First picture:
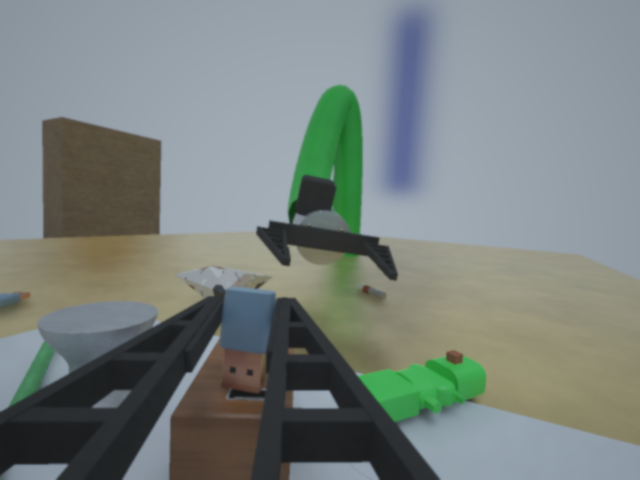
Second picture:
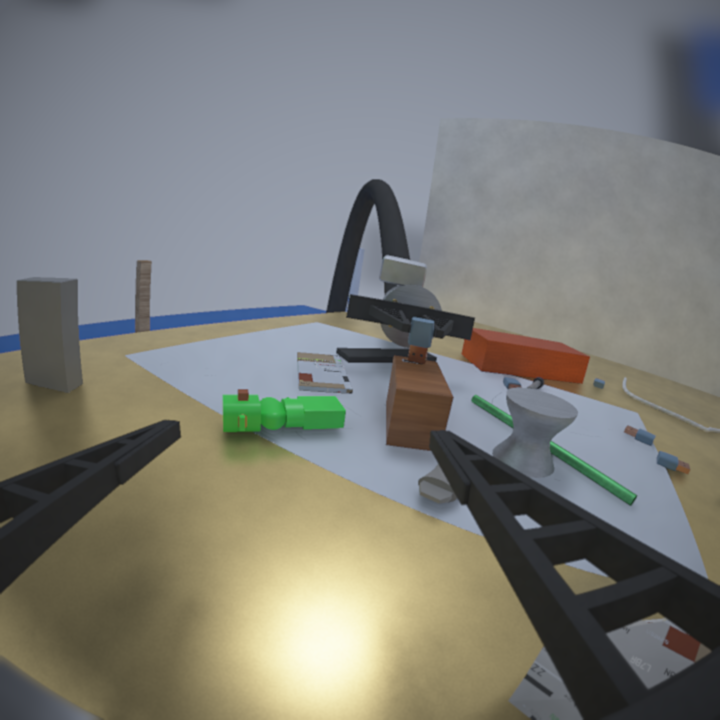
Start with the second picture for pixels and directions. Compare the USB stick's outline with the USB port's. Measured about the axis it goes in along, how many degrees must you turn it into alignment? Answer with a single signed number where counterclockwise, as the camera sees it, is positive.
+13 degrees

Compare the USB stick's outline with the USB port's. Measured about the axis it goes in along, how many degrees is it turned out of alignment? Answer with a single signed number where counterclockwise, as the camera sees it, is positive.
-13 degrees

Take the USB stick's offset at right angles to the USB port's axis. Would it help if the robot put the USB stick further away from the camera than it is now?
Yes

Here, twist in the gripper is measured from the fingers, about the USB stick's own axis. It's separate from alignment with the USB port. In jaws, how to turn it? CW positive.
-12°

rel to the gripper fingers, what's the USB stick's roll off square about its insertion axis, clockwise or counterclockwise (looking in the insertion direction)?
clockwise

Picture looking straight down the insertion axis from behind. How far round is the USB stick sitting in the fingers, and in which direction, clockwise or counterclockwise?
12° clockwise

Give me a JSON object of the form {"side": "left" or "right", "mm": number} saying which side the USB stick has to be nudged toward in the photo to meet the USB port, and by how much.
{"side": "left", "mm": 3}

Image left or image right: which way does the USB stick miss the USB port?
Image right

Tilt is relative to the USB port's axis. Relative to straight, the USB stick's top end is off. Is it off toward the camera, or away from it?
toward

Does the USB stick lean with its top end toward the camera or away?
toward
